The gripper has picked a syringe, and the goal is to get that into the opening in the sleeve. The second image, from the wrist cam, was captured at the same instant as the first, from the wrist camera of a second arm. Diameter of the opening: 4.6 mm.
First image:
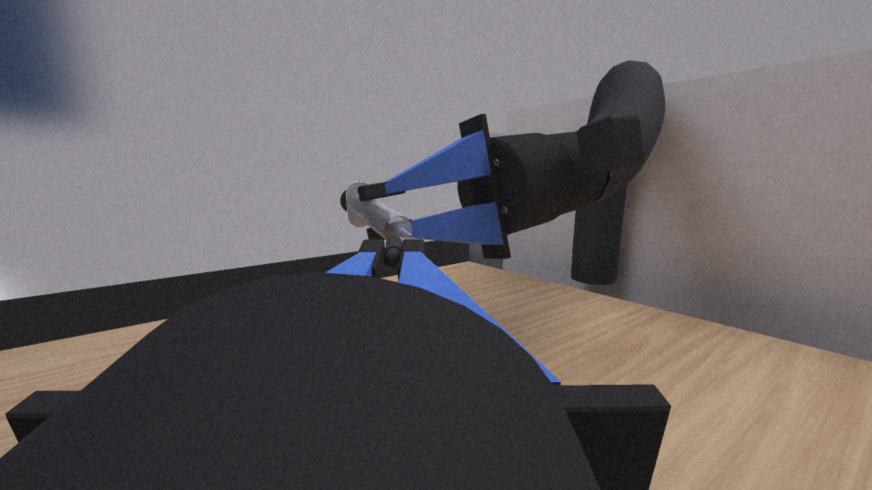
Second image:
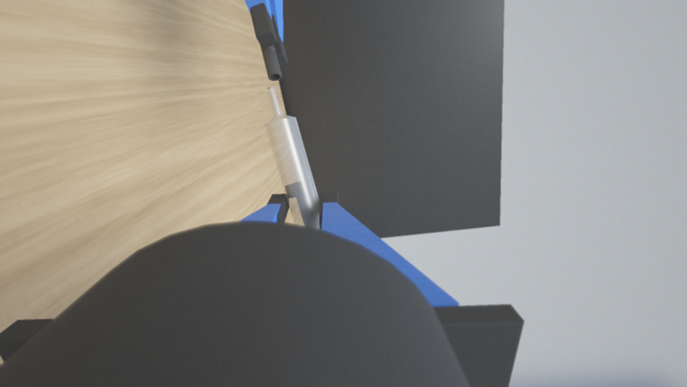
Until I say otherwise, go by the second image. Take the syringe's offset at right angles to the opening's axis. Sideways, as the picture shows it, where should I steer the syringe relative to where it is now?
Further right
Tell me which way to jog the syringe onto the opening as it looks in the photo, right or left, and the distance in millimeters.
Right, 4 millimeters
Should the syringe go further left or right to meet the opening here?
right
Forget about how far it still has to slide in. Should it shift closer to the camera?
No
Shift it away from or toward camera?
Away
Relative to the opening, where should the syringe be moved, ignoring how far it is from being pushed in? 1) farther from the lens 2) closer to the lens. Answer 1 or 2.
1
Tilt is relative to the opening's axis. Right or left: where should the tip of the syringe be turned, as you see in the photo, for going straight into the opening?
right
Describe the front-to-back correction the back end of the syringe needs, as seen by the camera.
Leaning toward the camera
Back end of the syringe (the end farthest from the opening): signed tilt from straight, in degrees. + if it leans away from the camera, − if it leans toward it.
22°
